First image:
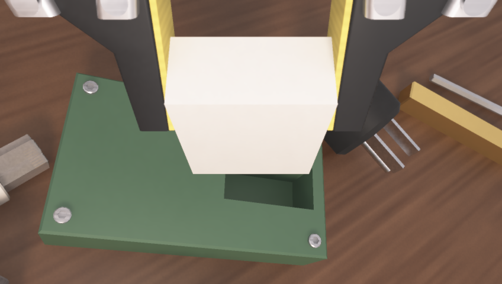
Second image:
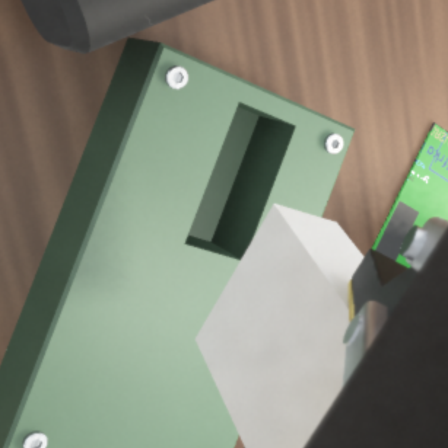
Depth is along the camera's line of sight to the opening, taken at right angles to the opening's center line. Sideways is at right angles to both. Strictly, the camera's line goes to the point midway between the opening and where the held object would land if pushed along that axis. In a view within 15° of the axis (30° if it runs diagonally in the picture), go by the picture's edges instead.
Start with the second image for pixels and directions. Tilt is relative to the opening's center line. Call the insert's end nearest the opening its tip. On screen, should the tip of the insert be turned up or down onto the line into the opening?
down

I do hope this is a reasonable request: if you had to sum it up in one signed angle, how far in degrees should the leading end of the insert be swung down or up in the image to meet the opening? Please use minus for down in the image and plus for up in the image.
-19°

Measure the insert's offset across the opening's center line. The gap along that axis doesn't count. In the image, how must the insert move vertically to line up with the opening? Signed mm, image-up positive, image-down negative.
+16.0 mm

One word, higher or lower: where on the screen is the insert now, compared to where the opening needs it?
lower

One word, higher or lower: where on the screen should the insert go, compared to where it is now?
higher

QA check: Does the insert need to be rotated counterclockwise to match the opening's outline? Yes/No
No

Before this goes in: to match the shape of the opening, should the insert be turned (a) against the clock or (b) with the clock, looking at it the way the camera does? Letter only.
b
